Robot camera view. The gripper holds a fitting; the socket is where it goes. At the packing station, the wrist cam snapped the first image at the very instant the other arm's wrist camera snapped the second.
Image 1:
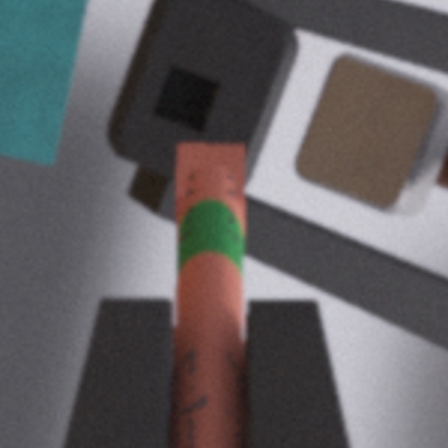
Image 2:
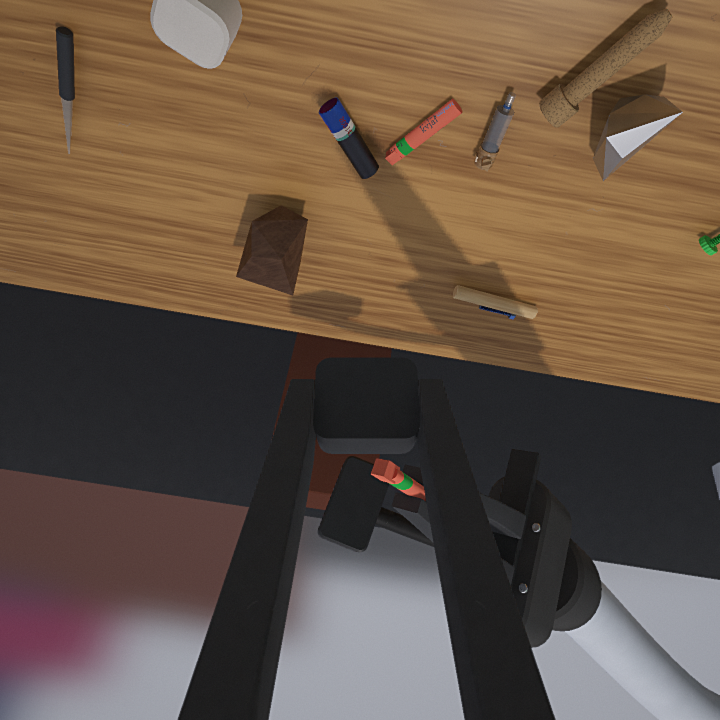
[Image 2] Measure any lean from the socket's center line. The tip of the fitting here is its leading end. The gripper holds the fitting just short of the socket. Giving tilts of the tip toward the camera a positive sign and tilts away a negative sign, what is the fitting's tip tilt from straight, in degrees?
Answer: -7°

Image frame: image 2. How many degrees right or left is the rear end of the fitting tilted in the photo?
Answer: 34° right.

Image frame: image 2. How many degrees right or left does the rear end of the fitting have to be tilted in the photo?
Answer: 34° left.

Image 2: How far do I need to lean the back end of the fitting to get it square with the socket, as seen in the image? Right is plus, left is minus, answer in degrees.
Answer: -34°

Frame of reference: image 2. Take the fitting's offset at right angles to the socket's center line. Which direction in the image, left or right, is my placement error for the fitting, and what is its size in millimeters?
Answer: Right, 3.5 mm

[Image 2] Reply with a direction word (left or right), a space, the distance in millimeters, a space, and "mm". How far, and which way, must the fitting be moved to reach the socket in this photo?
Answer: left 3.5 mm

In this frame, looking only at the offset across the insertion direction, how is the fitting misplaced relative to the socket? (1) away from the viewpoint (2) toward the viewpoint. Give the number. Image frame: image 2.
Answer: 2

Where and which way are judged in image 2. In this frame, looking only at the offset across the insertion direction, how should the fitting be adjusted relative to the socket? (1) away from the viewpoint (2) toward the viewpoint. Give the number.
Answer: 1
